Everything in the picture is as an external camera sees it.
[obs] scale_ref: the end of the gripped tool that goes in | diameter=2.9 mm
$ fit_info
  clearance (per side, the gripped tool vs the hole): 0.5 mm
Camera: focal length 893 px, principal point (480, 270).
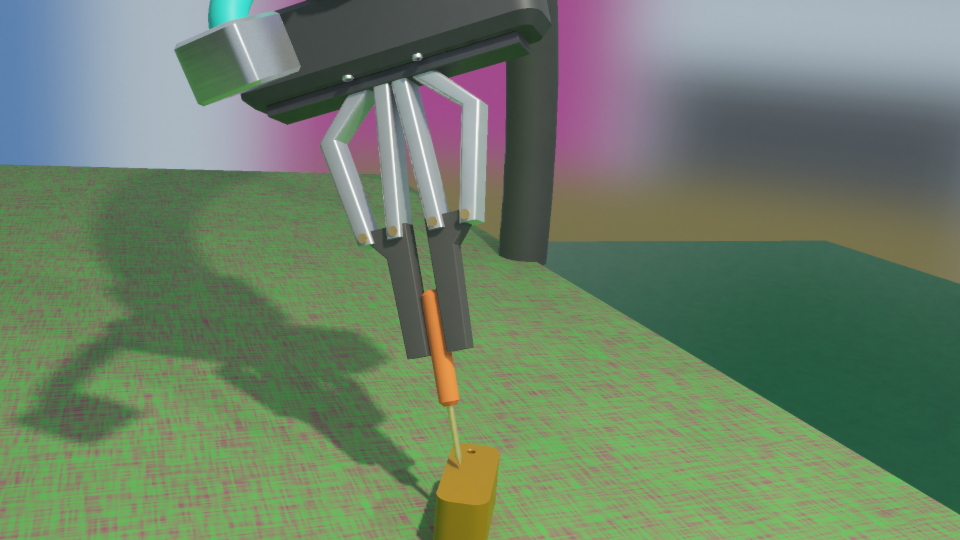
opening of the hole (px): (471, 451)
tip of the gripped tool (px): (460, 466)
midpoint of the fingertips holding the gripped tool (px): (440, 353)
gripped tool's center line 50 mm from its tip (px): (440, 351)
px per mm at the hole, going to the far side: 1.0
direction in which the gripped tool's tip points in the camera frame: [0.17, 0.98, -0.12]
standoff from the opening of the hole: 1.6 mm
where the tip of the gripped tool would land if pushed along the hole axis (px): (459, 469)

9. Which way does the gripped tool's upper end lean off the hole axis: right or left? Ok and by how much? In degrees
left, 15°

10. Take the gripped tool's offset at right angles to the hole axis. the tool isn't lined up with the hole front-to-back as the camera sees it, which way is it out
forward, toward the camera

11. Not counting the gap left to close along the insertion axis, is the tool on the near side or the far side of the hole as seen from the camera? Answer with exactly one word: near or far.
near

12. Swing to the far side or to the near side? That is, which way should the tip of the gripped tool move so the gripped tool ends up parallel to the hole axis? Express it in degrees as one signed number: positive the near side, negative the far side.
-21

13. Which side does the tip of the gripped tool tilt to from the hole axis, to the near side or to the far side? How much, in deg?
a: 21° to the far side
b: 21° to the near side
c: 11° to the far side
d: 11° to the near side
b

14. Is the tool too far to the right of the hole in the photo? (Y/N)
N

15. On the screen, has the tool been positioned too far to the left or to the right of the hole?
It has been positioned too far to the left.
